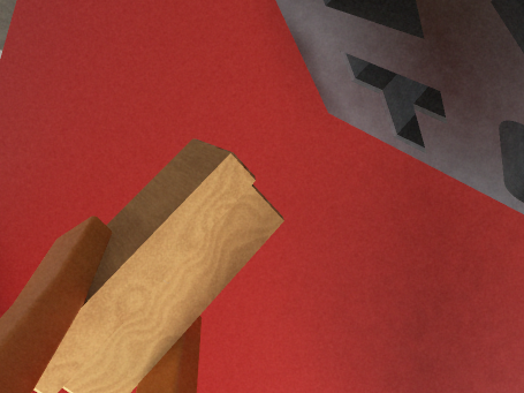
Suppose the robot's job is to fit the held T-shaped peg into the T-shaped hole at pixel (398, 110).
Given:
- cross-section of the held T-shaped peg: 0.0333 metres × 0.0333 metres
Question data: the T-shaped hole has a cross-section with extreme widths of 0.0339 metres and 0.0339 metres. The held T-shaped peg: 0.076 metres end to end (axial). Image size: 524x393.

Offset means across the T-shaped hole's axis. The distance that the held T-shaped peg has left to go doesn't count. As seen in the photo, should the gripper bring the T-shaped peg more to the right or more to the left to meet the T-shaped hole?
It should bring it more to the right.

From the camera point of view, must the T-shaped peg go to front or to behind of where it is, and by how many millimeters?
To front, 15 mm
